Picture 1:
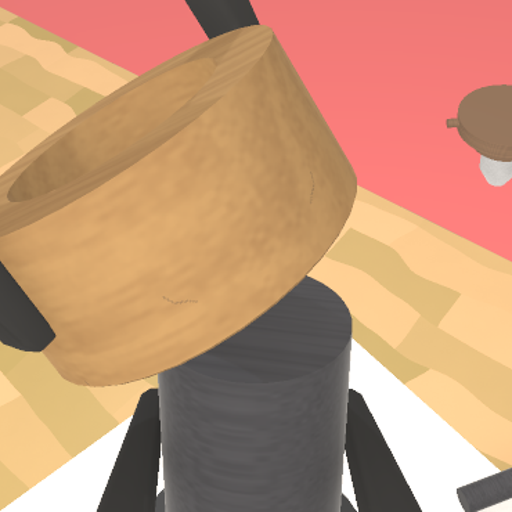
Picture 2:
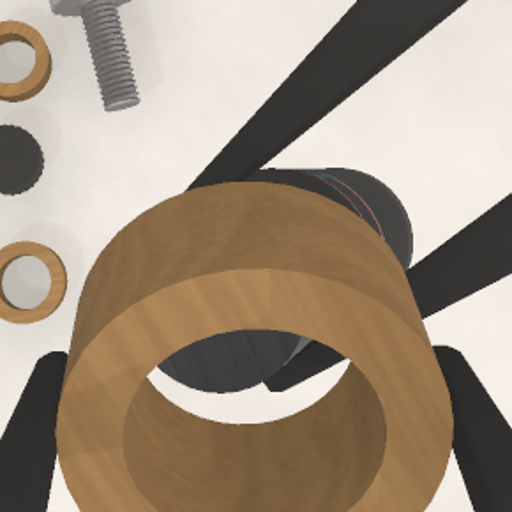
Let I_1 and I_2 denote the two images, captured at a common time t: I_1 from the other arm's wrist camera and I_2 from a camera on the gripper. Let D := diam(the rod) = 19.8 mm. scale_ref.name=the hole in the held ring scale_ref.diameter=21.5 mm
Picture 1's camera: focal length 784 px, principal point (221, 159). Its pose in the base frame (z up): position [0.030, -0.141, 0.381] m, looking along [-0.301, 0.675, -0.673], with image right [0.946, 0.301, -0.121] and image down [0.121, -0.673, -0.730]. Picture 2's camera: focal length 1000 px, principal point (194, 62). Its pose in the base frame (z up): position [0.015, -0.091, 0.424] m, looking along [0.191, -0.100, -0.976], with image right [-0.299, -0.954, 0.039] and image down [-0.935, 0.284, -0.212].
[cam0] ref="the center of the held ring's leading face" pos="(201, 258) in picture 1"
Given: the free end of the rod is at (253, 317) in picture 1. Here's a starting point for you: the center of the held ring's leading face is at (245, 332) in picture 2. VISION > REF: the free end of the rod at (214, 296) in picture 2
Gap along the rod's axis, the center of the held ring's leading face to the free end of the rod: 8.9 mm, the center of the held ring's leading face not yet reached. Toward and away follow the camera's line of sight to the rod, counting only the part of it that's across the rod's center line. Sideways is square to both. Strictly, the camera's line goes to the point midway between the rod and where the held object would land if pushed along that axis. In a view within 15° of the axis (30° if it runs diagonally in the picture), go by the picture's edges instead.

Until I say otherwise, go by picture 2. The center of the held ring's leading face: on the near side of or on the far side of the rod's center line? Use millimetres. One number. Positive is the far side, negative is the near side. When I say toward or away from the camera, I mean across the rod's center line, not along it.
-3.8
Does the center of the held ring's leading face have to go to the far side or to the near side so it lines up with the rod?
Far side
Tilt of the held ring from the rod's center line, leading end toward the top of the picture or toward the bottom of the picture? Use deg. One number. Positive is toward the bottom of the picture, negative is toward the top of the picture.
-31
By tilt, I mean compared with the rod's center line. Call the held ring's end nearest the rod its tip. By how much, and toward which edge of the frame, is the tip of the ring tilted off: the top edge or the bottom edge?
31° toward the top edge
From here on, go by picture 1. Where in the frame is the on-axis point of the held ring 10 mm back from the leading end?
(142, 171)
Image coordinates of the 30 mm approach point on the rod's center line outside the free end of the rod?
(254, 24)
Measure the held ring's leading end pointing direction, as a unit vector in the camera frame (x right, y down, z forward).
[0.52, 0.80, 0.29]
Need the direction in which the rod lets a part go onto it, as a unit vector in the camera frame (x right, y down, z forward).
[0.01, 0.91, 0.41]
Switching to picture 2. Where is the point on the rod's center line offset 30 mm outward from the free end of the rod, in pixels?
(112, 343)
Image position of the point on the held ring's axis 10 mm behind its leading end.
(251, 401)
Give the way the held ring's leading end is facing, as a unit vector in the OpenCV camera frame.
[0.00, -0.34, 0.94]
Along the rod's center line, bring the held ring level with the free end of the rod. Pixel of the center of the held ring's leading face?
(265, 318)
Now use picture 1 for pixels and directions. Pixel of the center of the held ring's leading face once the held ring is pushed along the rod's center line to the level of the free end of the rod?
(203, 337)
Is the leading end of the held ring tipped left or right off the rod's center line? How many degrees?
Right, 30°
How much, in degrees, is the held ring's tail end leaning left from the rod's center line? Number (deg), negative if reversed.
30
